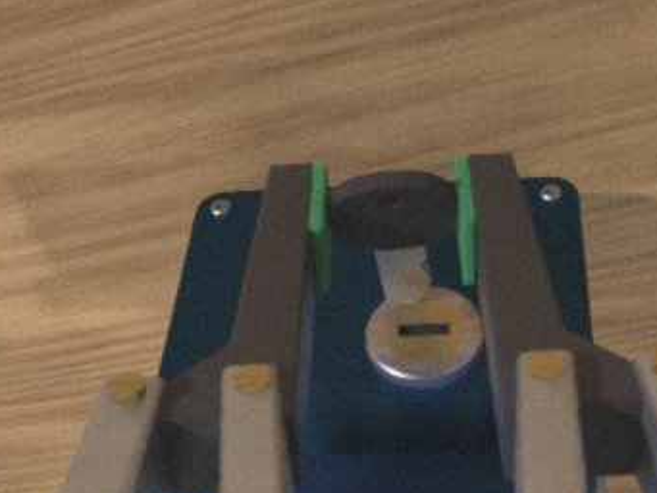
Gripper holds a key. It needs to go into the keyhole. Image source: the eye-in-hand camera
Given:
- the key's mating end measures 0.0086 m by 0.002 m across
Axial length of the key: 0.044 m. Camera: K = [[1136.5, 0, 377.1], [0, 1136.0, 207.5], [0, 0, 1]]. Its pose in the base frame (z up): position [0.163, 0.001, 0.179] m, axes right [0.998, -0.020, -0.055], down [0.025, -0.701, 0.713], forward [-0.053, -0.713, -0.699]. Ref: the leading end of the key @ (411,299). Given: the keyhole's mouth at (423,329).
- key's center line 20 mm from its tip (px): (401,250)
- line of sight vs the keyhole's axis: 39°
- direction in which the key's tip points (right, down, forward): [0.11, 0.48, 0.87]

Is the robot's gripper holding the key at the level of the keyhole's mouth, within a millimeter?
yes
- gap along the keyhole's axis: 0.4 mm
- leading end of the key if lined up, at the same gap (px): (423,328)
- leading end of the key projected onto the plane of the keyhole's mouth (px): (411,300)
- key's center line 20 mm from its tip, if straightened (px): (399,223)

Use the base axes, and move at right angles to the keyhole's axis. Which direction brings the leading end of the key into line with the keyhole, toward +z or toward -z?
+z

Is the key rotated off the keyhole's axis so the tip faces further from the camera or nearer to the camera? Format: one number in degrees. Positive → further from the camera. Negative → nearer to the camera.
16

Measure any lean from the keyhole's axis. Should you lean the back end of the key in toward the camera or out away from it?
away

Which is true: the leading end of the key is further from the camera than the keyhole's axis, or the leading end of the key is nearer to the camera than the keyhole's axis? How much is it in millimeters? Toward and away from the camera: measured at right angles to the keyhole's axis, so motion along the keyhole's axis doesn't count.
further, 7.2 mm

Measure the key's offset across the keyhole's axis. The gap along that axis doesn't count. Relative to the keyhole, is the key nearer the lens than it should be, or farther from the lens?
Farther

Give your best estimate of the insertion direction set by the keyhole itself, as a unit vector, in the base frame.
[0.10, -1.00, 0.00]

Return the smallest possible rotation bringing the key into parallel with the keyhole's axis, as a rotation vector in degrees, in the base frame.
[-16, -2, 1]

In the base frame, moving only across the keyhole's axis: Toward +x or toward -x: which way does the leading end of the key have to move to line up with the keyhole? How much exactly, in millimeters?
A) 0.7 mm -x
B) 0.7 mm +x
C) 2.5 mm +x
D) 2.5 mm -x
C

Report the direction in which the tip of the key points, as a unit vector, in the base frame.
[0.08, -0.96, -0.28]
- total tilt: 16°
